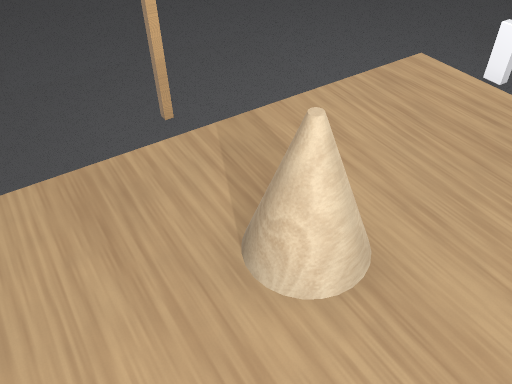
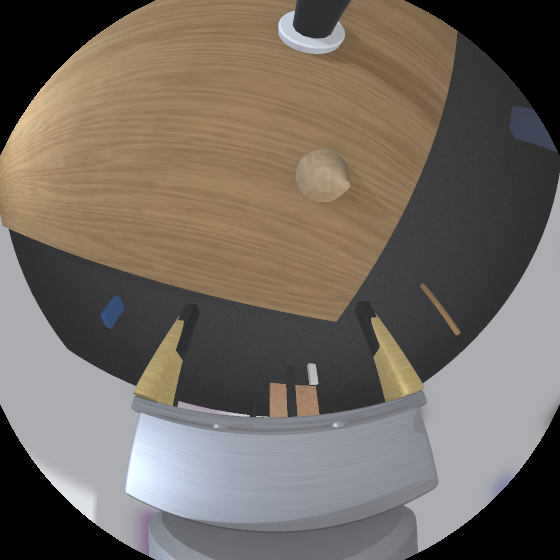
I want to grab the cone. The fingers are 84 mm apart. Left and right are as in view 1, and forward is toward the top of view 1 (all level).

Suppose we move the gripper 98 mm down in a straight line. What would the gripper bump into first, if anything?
Nothing
